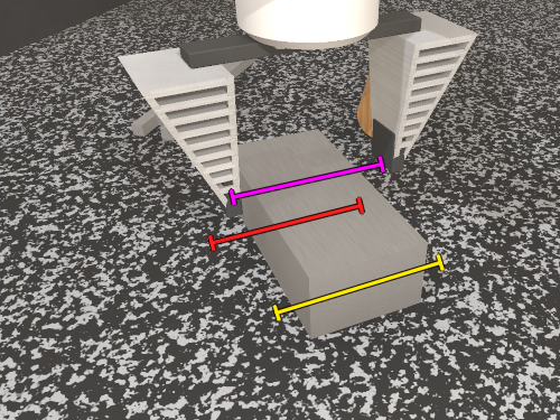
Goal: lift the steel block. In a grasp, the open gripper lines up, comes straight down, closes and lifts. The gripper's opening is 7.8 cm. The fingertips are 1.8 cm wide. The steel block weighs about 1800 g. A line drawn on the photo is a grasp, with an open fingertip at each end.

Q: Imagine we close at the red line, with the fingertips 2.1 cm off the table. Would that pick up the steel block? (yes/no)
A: no
